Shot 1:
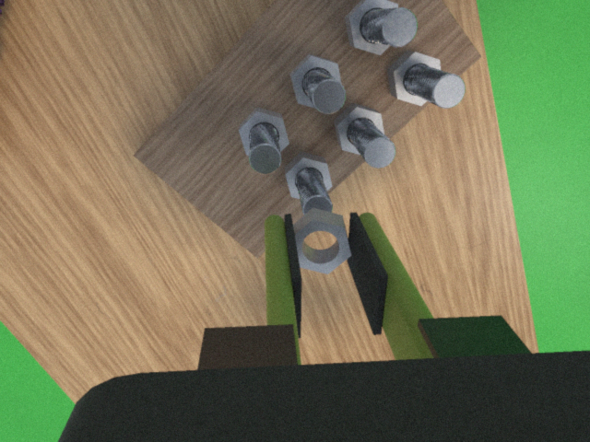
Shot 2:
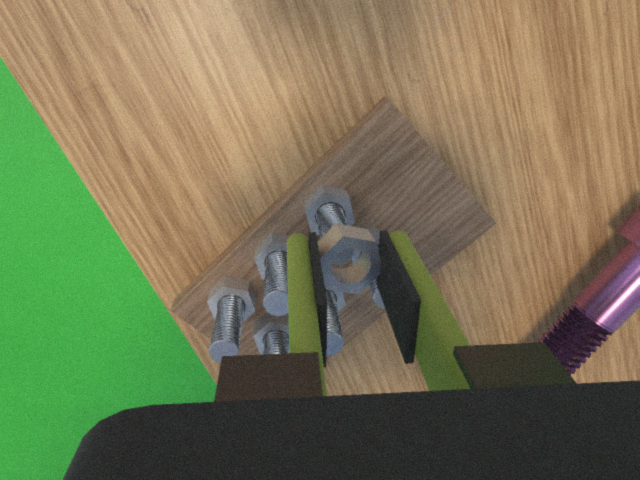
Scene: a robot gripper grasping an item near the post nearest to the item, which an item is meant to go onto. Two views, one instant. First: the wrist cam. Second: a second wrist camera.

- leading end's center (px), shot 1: (320, 234)
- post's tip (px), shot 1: (317, 209)
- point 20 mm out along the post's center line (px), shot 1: (326, 238)
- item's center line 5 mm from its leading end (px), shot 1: (320, 241)
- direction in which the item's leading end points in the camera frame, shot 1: [0.04, -0.43, 0.90]
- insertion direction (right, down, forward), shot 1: [-0.07, -0.43, 0.90]
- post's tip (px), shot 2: (338, 250)
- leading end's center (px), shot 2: (343, 251)
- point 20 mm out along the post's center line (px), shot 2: (347, 285)
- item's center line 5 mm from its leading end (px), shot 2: (347, 260)
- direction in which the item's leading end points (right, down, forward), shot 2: [-0.19, -0.42, 0.89]
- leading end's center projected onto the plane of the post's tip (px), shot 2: (340, 238)
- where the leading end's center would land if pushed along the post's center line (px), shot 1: (316, 221)

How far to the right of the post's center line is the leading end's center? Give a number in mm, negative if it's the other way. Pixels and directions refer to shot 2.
1.3

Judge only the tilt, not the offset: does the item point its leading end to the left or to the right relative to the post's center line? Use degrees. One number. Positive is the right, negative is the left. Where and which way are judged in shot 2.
-6

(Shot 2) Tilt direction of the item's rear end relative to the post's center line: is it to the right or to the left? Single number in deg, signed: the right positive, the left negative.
6

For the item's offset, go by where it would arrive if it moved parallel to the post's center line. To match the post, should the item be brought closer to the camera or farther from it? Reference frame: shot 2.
Farther

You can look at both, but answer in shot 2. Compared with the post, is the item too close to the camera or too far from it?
Too close
